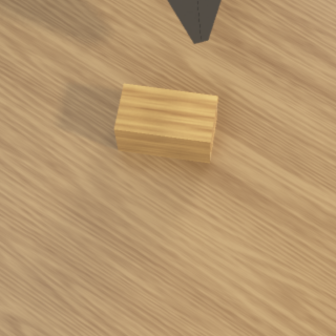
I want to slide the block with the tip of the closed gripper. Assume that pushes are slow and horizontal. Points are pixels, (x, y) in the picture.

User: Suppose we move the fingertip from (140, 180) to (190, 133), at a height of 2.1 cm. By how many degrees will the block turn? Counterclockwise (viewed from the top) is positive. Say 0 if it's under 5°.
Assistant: 26
